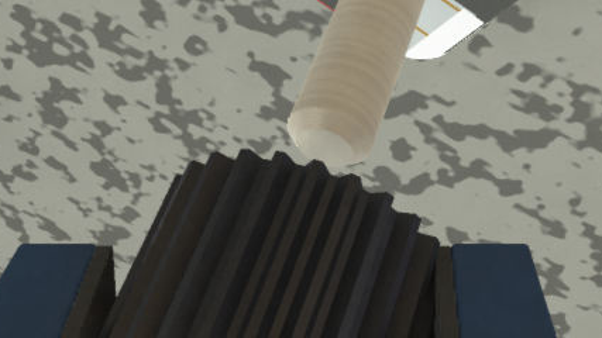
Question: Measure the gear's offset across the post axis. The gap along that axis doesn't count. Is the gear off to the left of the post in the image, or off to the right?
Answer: It's off to the right.
